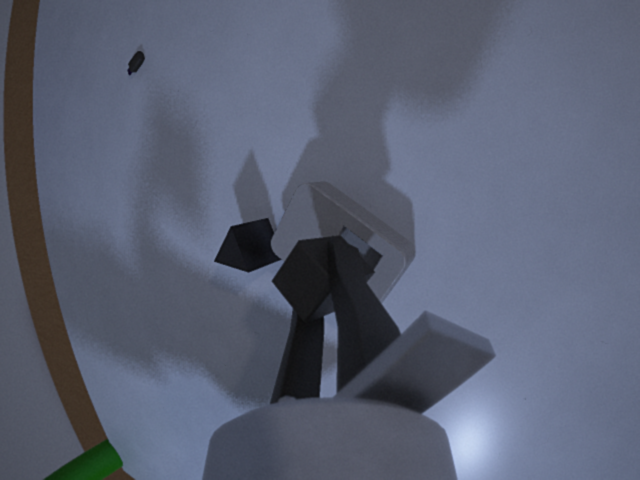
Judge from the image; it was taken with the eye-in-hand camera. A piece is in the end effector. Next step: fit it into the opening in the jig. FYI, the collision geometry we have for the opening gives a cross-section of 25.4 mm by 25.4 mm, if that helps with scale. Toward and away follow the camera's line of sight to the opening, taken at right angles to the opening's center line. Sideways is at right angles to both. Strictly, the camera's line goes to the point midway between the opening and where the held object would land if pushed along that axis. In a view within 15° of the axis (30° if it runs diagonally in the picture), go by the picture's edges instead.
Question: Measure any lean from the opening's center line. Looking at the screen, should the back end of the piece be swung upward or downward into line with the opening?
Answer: downward
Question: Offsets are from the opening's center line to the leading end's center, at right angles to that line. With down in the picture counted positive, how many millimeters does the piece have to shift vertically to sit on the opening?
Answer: -3.5 mm
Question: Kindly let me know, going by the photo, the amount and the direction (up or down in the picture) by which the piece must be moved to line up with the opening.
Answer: Up, 3.5 mm
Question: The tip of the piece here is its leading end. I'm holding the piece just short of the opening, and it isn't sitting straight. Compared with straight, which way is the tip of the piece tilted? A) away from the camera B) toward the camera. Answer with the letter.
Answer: B
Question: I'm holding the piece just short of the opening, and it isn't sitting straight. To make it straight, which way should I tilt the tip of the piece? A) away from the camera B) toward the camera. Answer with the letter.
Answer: A
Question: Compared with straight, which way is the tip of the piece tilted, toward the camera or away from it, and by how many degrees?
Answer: Toward the camera, 3°
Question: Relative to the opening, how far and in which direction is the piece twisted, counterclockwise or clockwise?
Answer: It's twisted 5° clockwise.
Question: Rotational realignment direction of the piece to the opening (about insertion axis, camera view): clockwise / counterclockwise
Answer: counterclockwise
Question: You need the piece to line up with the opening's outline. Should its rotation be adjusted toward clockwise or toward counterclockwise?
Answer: It should be adjusted toward counterclockwise.
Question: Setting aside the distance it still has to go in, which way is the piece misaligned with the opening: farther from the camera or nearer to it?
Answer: Nearer
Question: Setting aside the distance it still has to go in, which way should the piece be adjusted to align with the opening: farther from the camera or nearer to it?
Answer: Farther
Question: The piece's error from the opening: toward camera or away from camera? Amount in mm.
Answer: Toward camera, 1.4 mm.
